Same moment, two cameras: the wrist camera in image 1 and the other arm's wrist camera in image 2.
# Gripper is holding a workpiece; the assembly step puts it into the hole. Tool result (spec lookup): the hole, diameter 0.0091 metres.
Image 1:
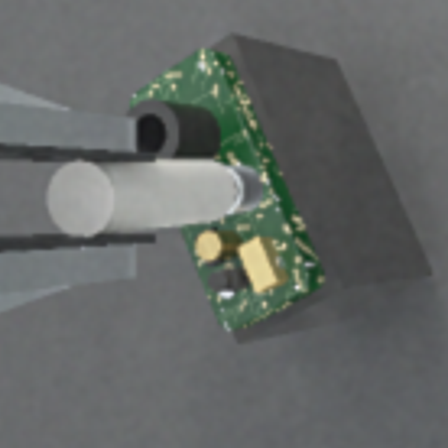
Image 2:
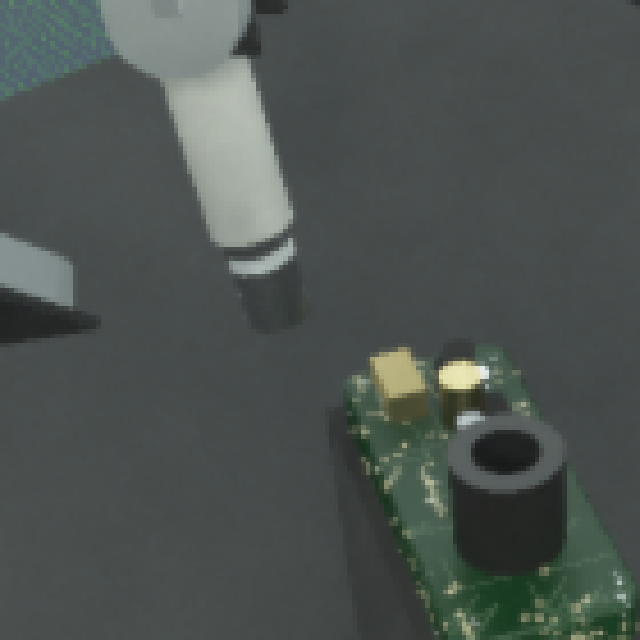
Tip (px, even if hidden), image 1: (243, 188)
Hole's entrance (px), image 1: (149, 134)
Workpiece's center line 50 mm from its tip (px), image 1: (87, 198)
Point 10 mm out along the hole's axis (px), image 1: (116, 132)
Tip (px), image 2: (279, 315)
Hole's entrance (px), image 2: (505, 451)
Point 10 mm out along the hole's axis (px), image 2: (503, 390)
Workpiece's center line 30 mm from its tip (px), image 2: (218, 114)
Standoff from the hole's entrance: 11 mm
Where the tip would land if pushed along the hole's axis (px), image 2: (290, 382)
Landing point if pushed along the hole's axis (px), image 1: (276, 189)

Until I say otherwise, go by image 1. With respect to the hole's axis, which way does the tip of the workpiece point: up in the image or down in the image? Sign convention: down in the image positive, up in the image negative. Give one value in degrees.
-2

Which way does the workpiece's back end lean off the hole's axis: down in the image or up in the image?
Down

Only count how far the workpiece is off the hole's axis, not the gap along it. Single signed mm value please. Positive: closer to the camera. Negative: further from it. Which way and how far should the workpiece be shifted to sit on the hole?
-32

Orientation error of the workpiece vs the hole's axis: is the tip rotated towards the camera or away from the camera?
Away

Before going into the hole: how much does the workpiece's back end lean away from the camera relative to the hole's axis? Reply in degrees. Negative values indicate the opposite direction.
-9

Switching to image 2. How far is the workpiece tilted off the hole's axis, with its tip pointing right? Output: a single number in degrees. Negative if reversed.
8

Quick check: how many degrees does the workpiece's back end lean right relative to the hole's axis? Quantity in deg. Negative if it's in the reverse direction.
-8
